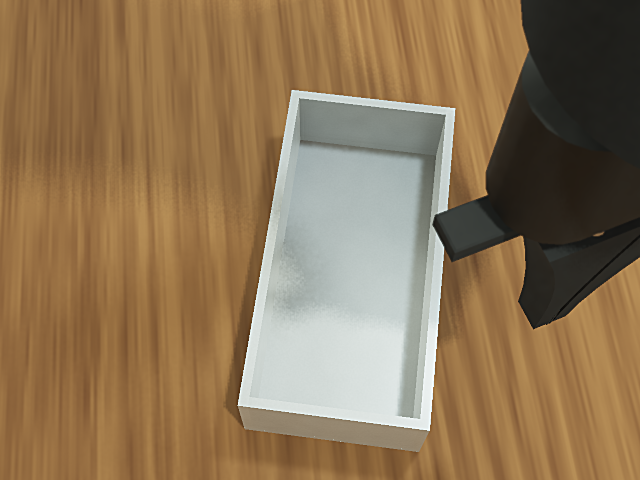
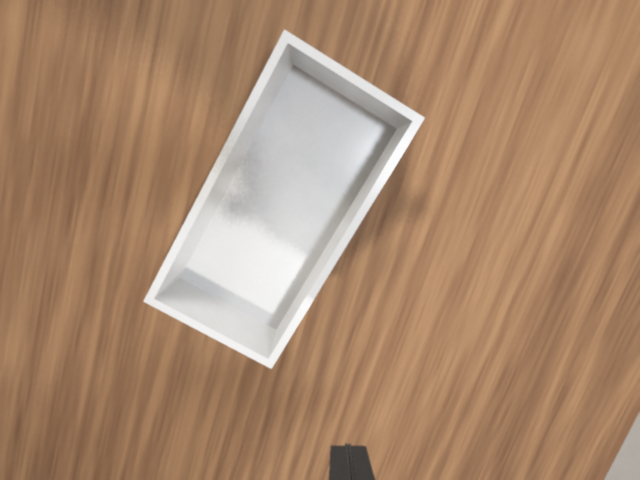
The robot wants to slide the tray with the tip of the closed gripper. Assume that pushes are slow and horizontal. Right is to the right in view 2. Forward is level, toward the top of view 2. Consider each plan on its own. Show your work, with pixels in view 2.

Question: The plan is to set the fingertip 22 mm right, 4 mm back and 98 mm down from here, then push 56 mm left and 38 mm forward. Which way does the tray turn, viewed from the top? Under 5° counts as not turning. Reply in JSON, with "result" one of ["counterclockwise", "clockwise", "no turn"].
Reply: Center of mass: [282, 208]
Path: [372, 337] to [276, 276]
Looking along the push, its line passes 35 mm left of the center of mass.
Pushing on the left turns it clockwise.
Answer: {"result": "clockwise"}

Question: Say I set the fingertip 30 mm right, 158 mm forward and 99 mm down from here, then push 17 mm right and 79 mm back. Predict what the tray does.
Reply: Center of mass: [282, 208]
Path: [396, 46] to [420, 199]
Looking along the push, its line passes 77 mm left of the center of mass.
Pushing on the left turns it clockwise.
Answer: It slides, and turns clockwise by about 25° (seen from above).

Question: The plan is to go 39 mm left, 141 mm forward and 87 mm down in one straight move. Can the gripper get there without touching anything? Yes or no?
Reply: Path of the gripper's tip: [347, 456] to [260, 75]
Height above the table: 112 mm to 25 mm
After 146 mm, a finger hits the tray at [255, 101].
Answer: No
